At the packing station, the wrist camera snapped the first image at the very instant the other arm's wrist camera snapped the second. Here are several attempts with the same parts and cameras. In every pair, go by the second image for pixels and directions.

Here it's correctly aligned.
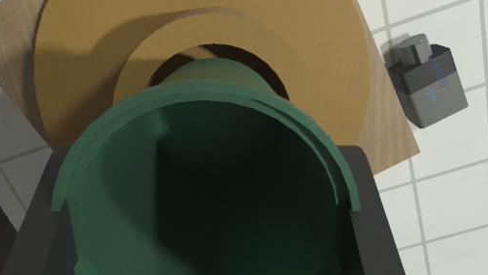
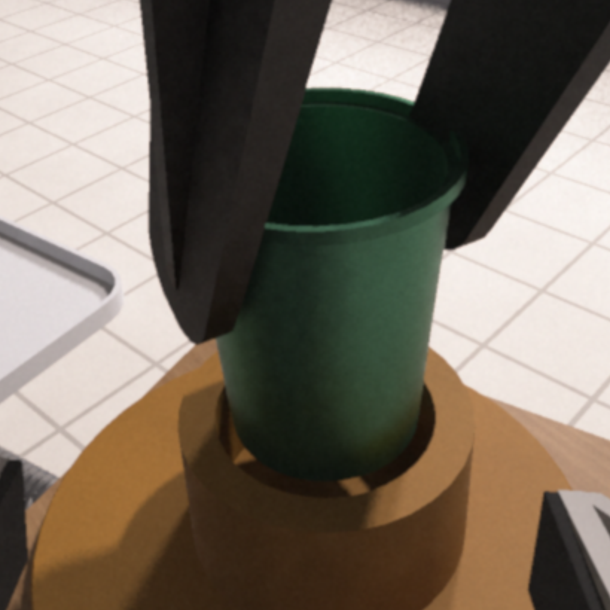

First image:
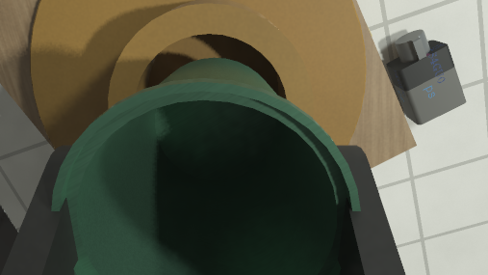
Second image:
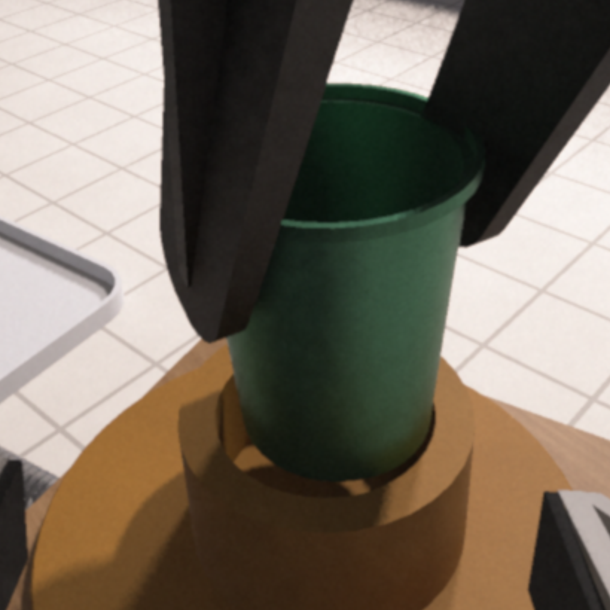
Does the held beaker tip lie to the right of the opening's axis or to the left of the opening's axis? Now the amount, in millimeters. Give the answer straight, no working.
2 mm right
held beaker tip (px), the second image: [335, 408]
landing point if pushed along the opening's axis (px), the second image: [335, 414]

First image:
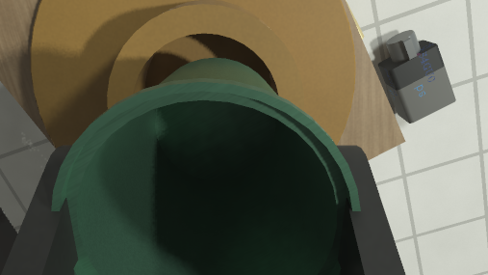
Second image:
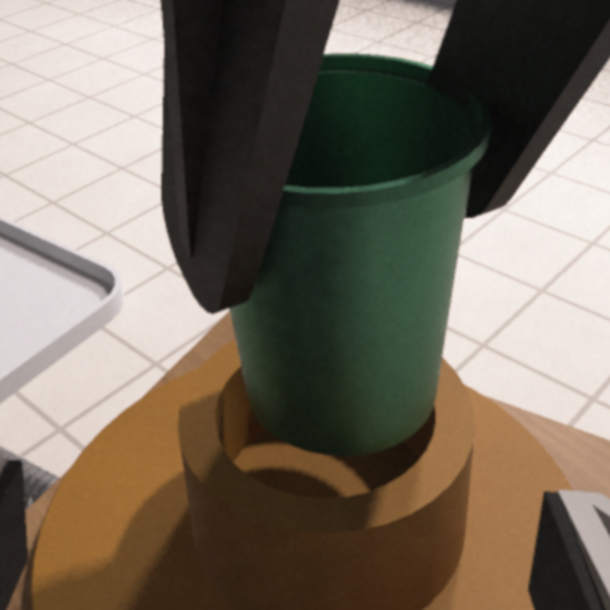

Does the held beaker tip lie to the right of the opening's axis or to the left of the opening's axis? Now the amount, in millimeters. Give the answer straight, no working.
3 mm right
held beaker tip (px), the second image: [341, 383]
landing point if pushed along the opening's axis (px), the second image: [341, 409]

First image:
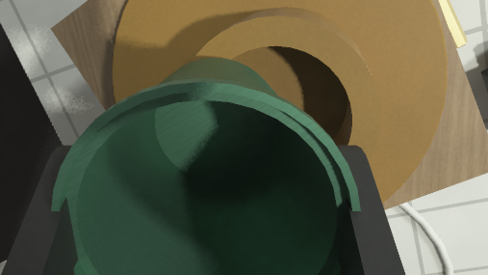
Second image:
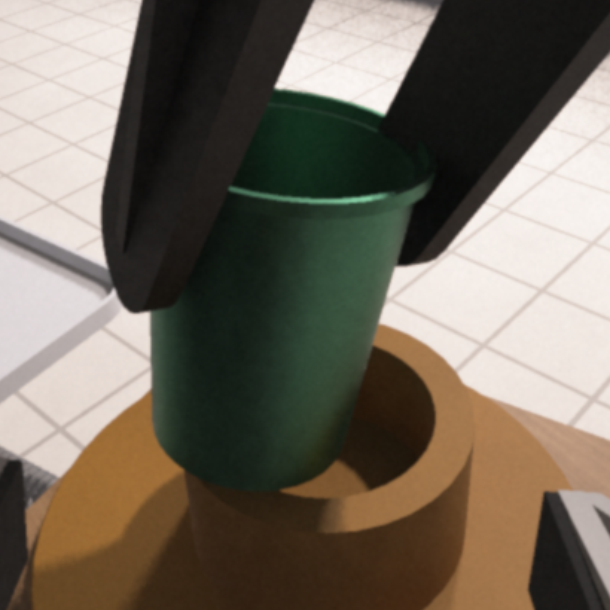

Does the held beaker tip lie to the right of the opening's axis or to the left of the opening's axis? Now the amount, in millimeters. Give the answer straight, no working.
12 mm left
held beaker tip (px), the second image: [248, 421]
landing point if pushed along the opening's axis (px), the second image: [250, 437]
